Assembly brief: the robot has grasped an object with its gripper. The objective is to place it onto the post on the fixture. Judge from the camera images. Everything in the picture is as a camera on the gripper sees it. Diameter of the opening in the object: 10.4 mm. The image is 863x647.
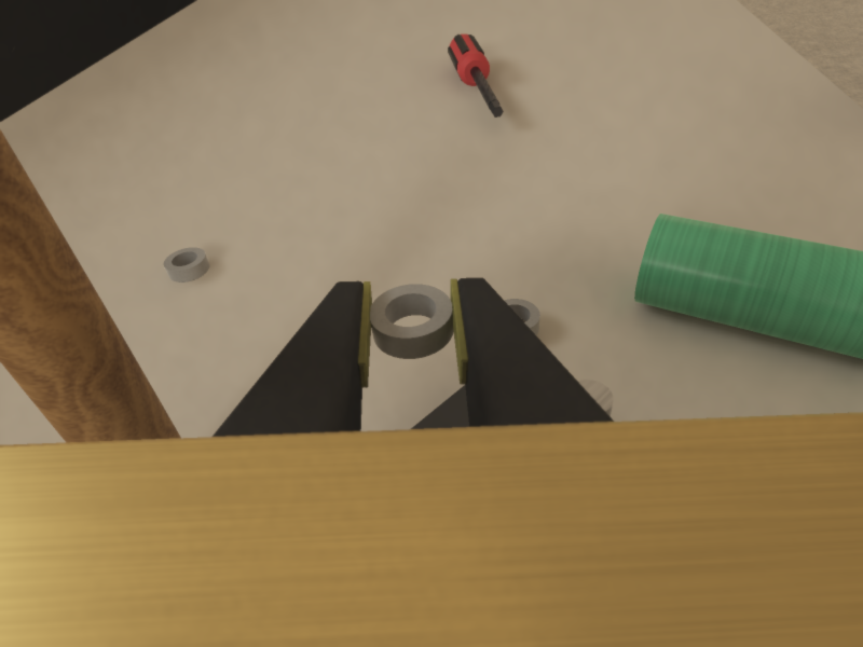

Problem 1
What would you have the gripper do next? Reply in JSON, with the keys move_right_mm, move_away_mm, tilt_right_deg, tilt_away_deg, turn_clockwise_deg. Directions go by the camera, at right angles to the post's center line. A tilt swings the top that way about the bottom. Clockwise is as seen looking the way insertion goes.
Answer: {"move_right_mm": 33.7, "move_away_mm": -16.3, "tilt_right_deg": 0, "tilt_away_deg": 0, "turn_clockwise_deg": 0}
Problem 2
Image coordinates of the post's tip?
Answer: x=589, y=396
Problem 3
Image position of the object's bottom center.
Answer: x=413, y=331
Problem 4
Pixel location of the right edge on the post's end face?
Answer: x=613, y=396
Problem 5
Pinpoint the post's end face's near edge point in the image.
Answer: x=592, y=414
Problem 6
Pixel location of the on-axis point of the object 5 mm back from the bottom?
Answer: x=411, y=313
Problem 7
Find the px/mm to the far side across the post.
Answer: 4.2
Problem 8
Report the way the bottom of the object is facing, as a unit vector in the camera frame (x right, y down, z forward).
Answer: [0.08, 0.75, 0.66]
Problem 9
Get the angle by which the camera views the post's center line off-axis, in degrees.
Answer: 42°
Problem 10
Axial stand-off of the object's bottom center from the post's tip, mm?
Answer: 1.6 mm
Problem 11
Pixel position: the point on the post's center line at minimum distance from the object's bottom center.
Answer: x=590, y=390
